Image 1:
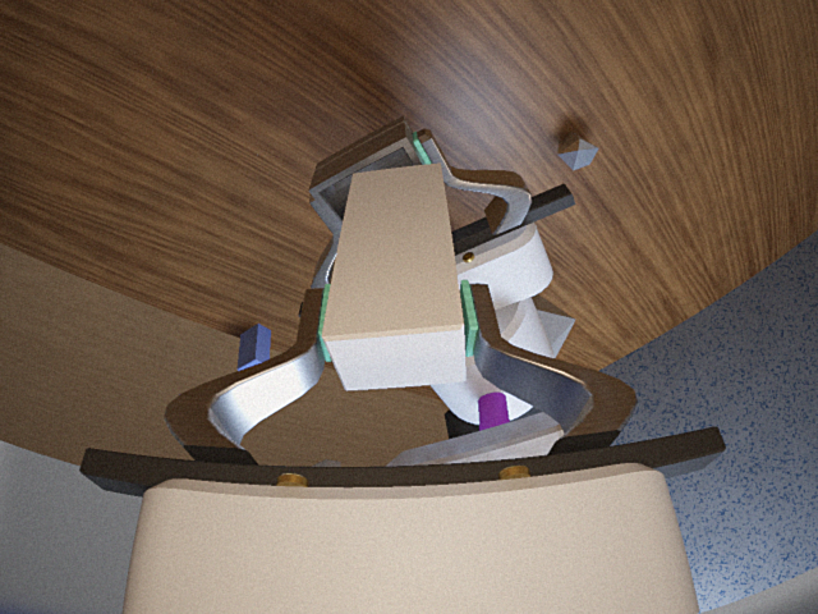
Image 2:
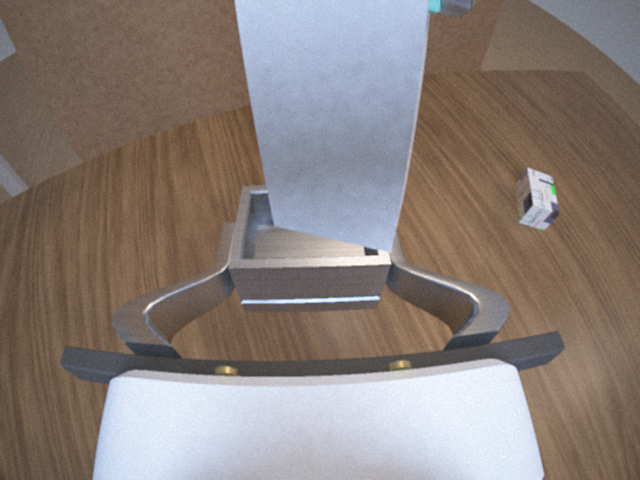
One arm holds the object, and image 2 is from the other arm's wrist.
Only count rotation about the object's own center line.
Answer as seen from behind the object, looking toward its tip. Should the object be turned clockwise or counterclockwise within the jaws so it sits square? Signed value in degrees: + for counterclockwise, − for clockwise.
-7
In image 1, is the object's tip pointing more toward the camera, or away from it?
Away
